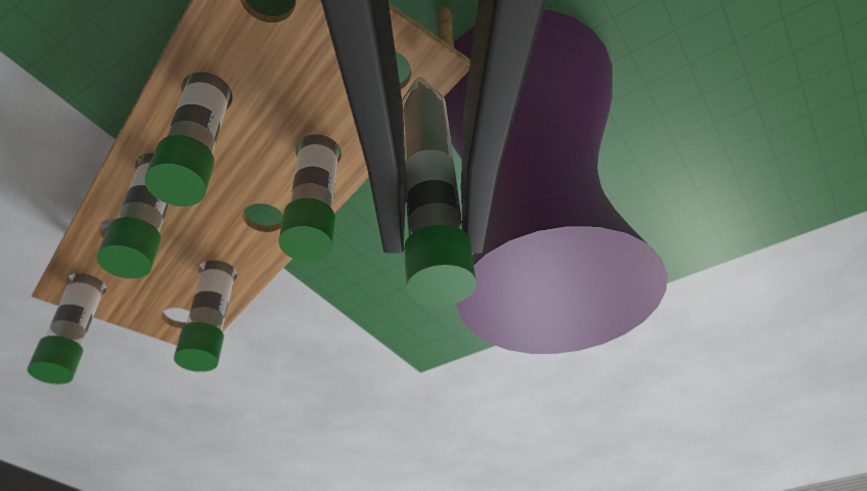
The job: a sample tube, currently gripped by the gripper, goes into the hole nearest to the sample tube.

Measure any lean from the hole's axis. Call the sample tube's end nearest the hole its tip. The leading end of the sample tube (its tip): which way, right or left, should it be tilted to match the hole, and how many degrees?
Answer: Right, 3.2°
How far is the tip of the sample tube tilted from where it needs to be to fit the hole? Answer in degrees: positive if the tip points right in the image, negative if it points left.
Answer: -3.2°
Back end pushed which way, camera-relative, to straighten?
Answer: Toward the camera.
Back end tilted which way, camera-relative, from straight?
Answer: Away from the camera.
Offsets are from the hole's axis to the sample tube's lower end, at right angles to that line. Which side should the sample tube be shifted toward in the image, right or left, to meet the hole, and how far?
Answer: Left, 10.2 mm
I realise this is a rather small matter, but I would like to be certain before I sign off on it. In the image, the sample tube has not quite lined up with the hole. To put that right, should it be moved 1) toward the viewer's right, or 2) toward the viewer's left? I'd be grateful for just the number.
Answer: 2
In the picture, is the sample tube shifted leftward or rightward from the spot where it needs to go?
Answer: It's shifted rightward.
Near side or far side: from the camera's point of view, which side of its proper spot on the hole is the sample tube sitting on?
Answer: Near side
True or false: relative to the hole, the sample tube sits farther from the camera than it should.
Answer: False
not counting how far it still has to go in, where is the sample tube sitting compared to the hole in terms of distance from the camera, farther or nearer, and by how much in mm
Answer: nearer, 1.6 mm
